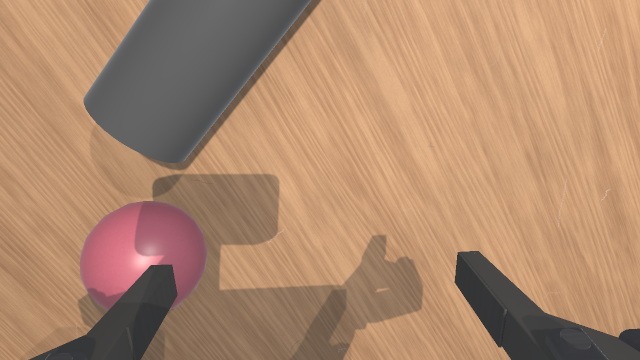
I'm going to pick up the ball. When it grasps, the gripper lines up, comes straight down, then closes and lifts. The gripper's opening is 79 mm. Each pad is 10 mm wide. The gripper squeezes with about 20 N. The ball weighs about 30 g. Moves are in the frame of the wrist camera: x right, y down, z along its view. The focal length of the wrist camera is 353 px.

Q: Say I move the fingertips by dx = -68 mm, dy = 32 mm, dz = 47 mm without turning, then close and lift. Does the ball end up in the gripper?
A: No

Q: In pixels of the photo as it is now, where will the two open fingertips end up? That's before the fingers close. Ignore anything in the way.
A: (57, 324) and (250, 315)
